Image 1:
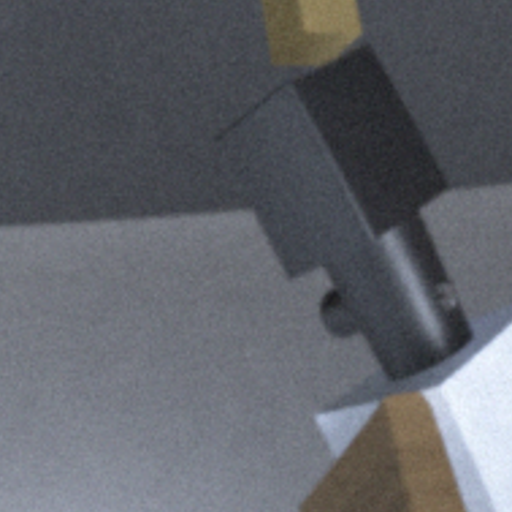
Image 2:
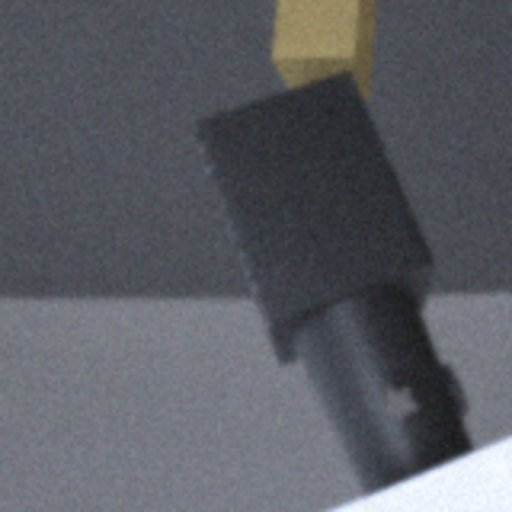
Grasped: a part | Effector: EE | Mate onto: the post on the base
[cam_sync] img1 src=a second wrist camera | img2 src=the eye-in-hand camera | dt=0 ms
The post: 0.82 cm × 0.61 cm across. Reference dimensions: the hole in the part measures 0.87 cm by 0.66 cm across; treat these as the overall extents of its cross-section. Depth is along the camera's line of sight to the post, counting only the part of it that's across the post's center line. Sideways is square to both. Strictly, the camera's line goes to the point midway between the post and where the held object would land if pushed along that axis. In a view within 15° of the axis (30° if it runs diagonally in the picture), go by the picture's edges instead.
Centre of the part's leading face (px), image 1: (289, 90)
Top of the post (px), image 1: (316, 49)
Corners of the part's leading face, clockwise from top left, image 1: (210, 141), (284, 82), (370, 37), (294, 98)
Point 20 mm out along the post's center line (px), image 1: (345, 257)
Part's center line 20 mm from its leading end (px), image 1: (390, 278)
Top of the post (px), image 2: (322, 79)
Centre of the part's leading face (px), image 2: (277, 130)
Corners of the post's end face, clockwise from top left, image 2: (272, 58), (354, 57), (369, 99), (293, 99)
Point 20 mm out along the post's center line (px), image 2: (307, 341)
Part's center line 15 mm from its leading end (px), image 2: (350, 311)
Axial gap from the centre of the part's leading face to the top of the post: 4.0 mm
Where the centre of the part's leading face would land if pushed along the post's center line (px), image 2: (281, 81)
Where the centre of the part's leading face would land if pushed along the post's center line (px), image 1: (283, 51)

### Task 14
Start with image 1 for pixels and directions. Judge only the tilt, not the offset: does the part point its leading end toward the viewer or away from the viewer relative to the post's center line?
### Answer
Toward

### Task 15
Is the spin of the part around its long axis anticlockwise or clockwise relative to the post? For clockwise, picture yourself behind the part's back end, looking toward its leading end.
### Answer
Clockwise

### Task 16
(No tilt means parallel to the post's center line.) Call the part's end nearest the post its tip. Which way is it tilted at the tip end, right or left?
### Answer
left

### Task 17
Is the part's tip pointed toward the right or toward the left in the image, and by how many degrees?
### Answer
Toward the left, 21°
